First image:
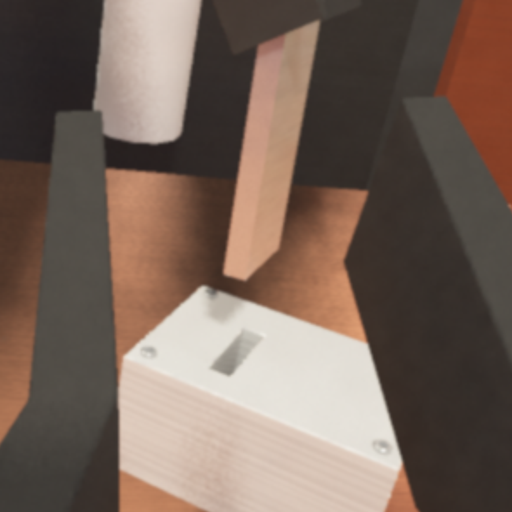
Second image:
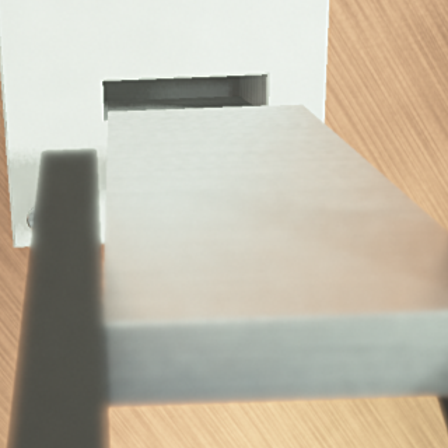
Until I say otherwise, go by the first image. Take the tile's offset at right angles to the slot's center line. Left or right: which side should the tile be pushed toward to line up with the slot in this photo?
right
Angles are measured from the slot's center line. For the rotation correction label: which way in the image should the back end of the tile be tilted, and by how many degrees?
Right, 3°
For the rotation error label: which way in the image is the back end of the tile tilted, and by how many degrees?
Left, 3°
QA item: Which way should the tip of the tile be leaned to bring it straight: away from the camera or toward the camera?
The tip should be leaned 2° away from the camera.
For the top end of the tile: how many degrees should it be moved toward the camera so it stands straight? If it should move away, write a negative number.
+2°
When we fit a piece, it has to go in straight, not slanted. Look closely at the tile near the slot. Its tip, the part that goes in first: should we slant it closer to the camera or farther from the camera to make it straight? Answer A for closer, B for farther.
B
